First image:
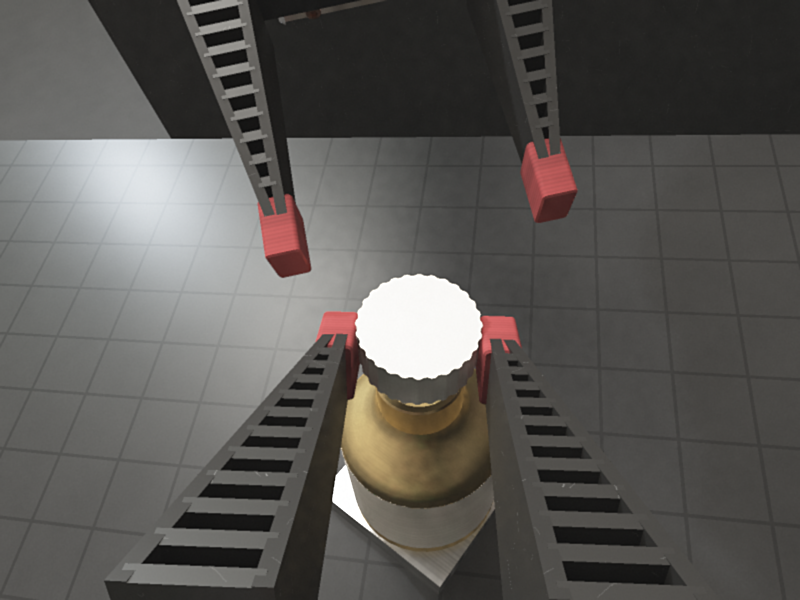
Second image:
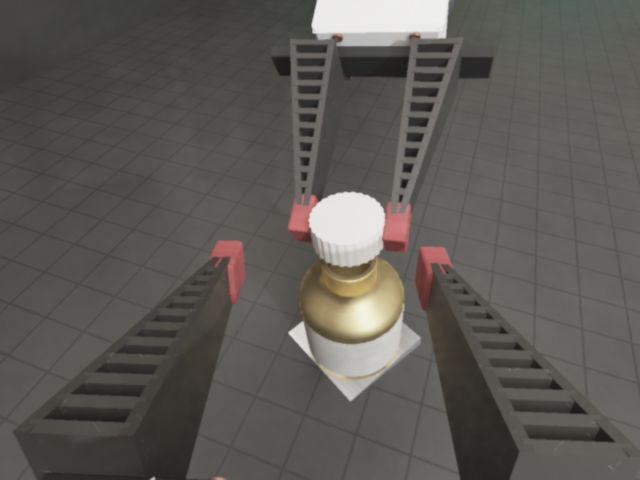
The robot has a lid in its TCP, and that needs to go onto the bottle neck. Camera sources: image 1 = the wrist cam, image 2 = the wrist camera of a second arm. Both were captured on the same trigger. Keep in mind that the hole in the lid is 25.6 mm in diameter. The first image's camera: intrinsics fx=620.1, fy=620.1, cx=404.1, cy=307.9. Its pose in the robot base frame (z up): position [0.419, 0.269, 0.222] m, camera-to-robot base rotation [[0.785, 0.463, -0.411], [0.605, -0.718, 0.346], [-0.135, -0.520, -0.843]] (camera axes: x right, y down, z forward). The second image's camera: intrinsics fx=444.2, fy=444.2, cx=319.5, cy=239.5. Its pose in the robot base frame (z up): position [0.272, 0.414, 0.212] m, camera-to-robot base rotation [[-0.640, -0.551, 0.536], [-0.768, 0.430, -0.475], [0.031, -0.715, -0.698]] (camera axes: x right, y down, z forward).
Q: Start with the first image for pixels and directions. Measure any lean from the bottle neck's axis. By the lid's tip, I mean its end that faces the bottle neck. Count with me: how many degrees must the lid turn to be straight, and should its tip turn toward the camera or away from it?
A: 3 degrees, toward the camera.
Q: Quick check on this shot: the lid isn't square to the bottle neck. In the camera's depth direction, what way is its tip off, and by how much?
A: Away from the camera, 3°
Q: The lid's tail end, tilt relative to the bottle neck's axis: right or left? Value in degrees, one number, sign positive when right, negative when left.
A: 2
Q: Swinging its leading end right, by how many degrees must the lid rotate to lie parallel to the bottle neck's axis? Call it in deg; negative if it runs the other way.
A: 2
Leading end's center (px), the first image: (418, 351)
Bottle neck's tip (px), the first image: (419, 374)
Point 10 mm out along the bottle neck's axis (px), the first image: (418, 352)
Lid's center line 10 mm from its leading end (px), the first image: (418, 329)
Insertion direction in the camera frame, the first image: [0.04, 0.62, 0.78]
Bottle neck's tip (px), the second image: (349, 258)
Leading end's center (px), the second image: (348, 239)
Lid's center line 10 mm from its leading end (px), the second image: (346, 221)
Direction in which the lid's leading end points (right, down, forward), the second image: [0.11, 0.68, 0.72]
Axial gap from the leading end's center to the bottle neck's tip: 12 mm
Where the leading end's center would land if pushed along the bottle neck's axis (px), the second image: (349, 256)
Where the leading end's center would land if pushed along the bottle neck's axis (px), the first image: (419, 377)
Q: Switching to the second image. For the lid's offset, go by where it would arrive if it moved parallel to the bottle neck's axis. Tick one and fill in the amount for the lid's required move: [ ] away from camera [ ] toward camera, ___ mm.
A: Toward camera, 1 mm
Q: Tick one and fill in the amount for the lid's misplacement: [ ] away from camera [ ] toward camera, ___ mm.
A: Away from camera, 1 mm
